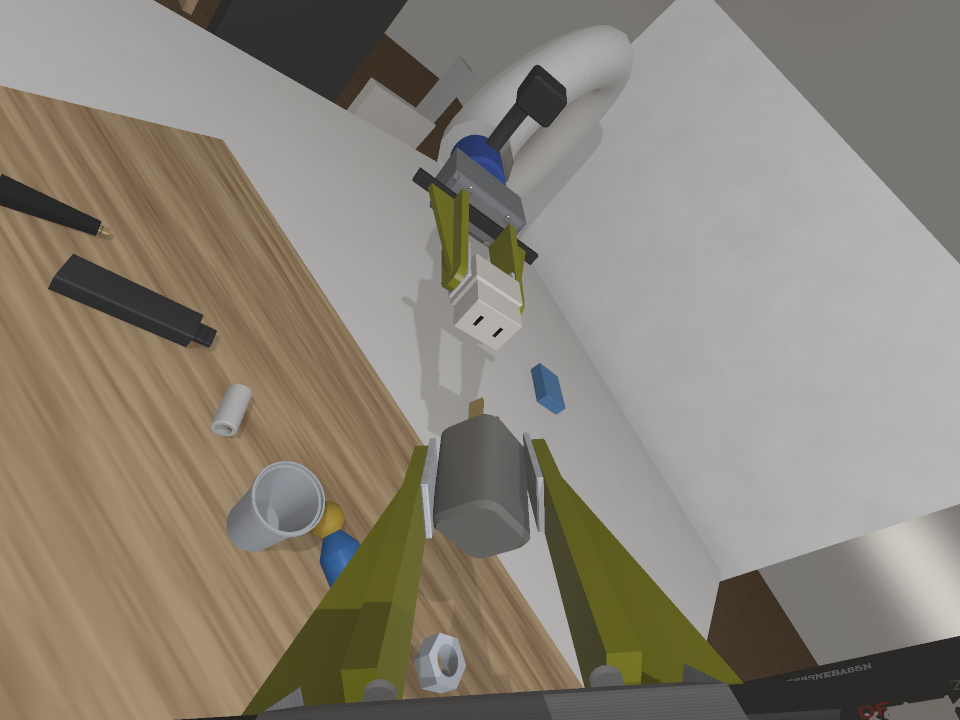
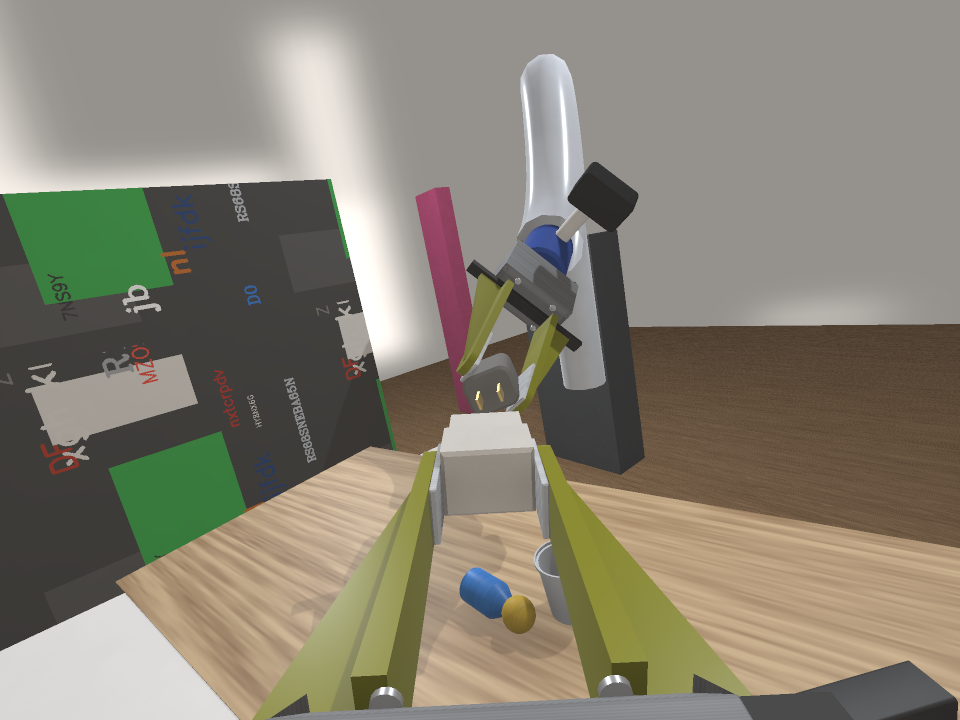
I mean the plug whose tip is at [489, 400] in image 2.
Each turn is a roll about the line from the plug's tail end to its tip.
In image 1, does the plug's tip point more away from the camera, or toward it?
Away

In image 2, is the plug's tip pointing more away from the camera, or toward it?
Toward

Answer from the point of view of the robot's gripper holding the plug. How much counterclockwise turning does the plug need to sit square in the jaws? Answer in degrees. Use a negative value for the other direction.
-30

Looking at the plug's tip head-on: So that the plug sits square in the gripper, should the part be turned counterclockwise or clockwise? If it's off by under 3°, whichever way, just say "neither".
Counterclockwise
